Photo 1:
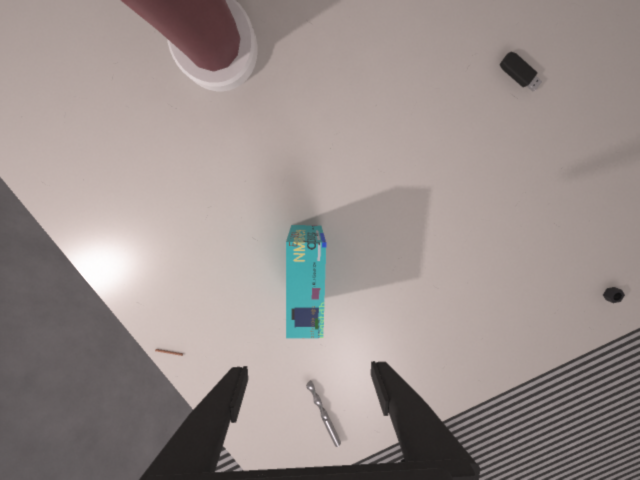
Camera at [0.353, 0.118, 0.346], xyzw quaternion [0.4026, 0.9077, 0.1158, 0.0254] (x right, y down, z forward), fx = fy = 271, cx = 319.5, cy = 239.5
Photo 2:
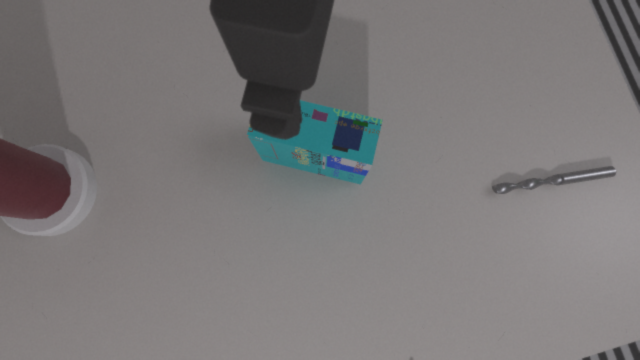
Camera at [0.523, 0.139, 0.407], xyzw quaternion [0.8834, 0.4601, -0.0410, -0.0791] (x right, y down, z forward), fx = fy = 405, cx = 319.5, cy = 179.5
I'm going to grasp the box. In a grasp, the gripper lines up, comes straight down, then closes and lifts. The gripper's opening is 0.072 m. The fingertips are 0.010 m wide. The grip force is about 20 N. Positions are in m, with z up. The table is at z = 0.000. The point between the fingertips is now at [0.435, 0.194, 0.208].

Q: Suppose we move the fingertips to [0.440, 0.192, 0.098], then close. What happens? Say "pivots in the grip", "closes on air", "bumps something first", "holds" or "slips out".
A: closes on air

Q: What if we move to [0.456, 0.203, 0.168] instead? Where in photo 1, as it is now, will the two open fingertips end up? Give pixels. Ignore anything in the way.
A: [251, 359] and [347, 355]

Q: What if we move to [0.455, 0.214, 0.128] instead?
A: [269, 336] and [350, 333]
